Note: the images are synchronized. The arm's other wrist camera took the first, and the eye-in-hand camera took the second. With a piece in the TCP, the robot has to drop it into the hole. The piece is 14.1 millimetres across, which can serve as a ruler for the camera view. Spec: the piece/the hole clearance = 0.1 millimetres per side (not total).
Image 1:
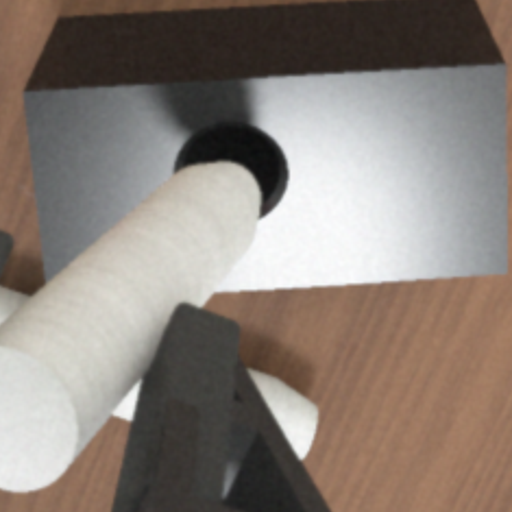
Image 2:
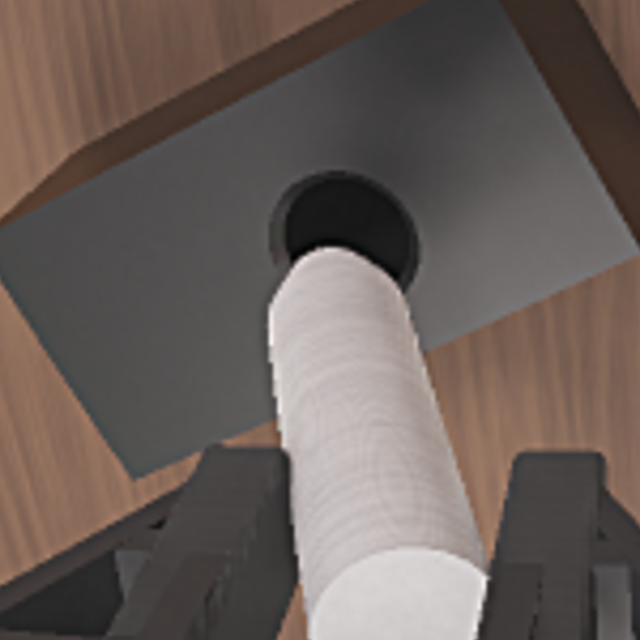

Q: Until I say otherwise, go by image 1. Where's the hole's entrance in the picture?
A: (231, 175)

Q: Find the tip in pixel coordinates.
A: (228, 194)

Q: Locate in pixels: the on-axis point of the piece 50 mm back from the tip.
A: (64, 360)

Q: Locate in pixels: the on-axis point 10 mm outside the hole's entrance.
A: (229, 208)

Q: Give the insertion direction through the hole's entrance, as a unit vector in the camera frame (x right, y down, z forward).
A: [-0.04, -0.28, 0.96]

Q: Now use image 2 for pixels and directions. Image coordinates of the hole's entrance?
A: (343, 244)

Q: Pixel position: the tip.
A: (331, 289)

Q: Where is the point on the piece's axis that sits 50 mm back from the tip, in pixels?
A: (387, 545)

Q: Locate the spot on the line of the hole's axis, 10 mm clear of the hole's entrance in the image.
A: (320, 282)

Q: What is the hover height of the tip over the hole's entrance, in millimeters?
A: 8.9 mm

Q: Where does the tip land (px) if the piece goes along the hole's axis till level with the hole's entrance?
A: (351, 256)

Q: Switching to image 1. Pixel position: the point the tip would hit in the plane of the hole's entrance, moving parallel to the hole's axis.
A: (230, 165)

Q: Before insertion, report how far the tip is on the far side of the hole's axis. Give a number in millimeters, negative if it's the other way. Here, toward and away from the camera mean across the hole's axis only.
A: -1.5

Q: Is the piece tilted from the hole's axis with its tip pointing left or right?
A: Right

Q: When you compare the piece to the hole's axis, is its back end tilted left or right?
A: Left

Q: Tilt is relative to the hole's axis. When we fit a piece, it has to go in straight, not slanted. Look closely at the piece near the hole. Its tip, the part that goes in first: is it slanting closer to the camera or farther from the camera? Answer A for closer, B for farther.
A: B
